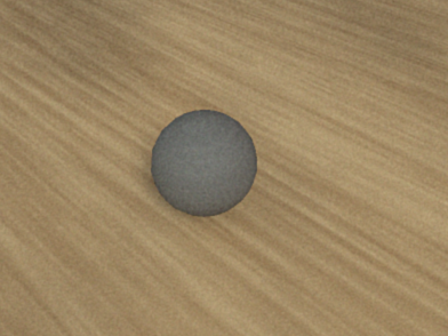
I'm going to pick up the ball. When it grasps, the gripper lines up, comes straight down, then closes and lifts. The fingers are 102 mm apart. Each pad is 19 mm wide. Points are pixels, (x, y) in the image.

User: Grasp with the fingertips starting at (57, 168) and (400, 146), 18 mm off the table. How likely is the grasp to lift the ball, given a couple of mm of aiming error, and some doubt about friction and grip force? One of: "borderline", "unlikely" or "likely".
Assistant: likely
